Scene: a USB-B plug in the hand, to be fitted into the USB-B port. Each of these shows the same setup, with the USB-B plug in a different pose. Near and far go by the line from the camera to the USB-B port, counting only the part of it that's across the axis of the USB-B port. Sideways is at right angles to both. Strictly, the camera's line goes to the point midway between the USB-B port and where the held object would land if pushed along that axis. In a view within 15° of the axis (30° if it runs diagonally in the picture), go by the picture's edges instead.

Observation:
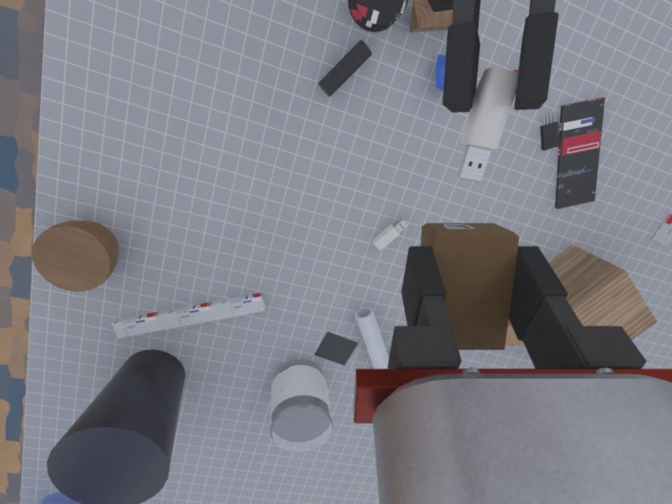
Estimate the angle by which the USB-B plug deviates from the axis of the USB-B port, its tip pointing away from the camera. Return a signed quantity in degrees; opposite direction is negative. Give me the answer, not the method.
1.1
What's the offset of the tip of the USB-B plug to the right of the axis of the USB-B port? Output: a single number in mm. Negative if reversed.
2.2
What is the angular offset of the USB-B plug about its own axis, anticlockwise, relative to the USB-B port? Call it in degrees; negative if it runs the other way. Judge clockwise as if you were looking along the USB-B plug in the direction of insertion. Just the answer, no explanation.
-3.1
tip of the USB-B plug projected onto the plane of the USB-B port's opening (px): [463, 226]
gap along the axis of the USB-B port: 18.4 mm

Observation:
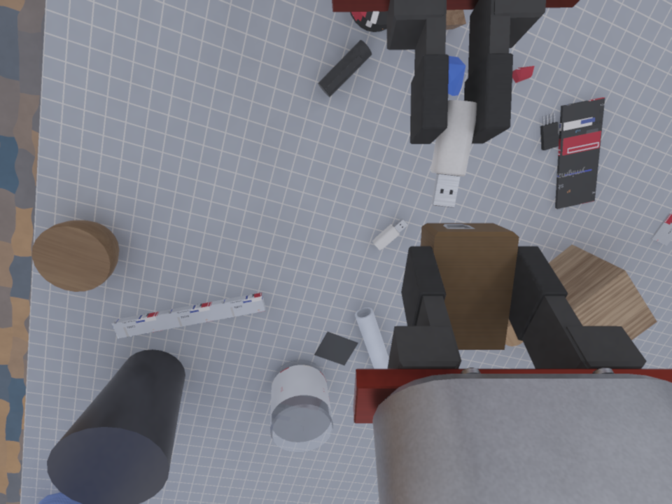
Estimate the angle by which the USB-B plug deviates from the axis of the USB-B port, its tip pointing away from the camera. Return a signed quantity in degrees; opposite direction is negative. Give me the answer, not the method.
-2.2
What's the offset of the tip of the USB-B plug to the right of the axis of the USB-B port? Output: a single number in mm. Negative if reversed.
-6.5
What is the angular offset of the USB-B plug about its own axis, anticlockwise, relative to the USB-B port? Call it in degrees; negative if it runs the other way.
-2.1
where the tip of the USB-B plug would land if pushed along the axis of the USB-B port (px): [440, 225]
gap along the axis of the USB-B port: 8.1 mm

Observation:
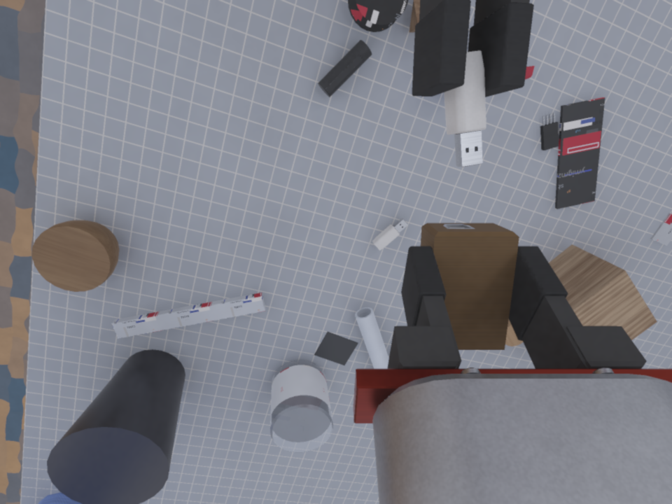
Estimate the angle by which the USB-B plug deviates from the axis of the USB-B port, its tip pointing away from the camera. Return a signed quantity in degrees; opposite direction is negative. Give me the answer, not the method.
3.6
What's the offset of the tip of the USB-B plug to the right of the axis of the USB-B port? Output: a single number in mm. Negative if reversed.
1.8
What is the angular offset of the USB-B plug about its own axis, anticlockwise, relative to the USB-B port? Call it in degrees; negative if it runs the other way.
9.2
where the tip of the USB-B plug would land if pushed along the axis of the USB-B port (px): [462, 226]
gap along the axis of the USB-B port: 23.4 mm

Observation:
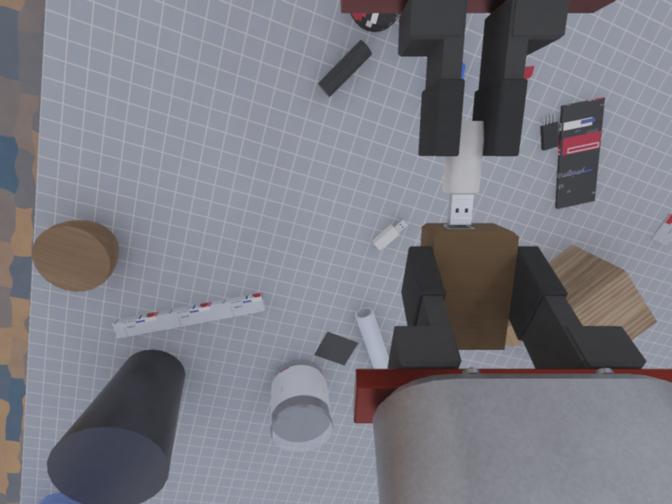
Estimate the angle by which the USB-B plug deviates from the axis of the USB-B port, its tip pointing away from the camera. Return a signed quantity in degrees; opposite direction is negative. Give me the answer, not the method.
0.0
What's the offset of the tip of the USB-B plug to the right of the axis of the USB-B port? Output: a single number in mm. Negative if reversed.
0.0
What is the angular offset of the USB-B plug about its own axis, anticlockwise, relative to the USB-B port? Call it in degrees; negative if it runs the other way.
0.0
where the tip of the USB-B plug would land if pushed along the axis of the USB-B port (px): [457, 226]
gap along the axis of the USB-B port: 1.1 mm

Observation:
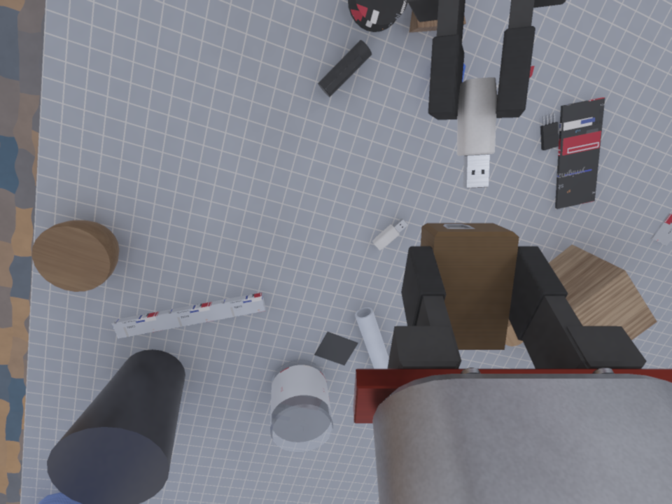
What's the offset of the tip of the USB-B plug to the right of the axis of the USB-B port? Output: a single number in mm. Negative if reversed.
4.9
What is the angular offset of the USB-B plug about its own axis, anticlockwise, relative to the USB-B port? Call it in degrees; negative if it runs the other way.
-0.4
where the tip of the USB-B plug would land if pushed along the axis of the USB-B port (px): [470, 226]
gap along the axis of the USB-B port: 15.3 mm

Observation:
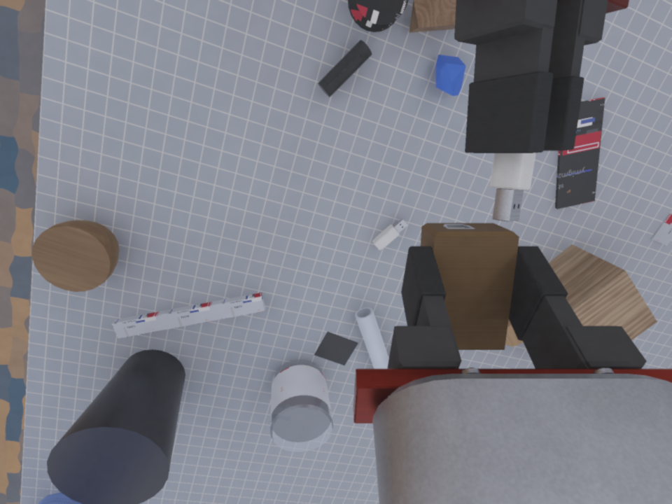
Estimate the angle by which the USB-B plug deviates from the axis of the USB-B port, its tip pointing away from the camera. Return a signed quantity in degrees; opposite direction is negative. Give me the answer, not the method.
-3.8
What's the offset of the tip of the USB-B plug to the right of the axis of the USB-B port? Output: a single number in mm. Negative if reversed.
17.0
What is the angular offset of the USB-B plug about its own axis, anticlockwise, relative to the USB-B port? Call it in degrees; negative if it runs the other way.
39.9
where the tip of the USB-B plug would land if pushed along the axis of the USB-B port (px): [503, 227]
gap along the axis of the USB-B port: 2.8 mm

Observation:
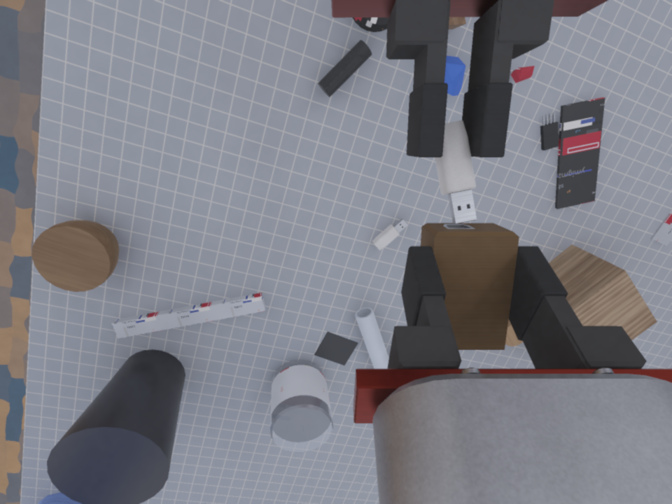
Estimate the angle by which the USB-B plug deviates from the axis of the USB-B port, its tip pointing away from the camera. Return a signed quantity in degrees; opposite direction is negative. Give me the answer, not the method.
-6.6
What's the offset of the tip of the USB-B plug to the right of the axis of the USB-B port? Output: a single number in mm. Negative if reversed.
2.2
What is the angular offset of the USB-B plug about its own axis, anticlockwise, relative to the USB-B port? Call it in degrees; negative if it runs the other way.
-1.0
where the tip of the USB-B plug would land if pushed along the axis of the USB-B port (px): [463, 226]
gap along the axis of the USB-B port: 1.7 mm

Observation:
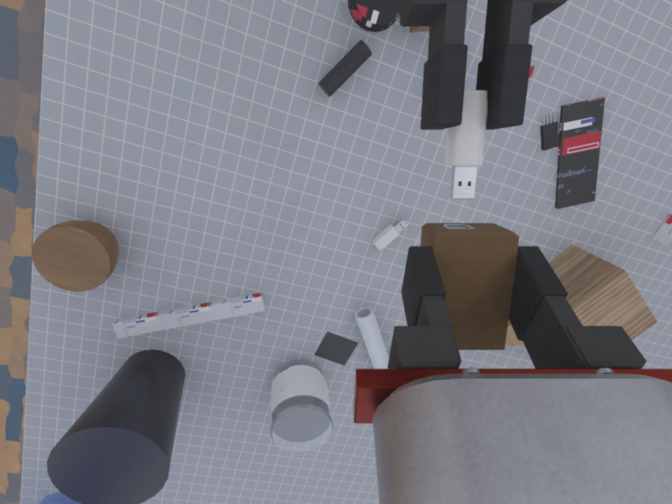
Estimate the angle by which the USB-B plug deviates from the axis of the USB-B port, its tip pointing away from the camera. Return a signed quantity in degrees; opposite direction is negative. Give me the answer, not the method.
-0.1
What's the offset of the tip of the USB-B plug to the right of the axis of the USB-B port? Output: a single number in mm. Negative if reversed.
0.2
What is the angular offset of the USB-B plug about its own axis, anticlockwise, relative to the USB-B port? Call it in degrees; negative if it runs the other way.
0.0
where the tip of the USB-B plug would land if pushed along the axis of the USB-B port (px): [457, 226]
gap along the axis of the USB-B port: 11.1 mm
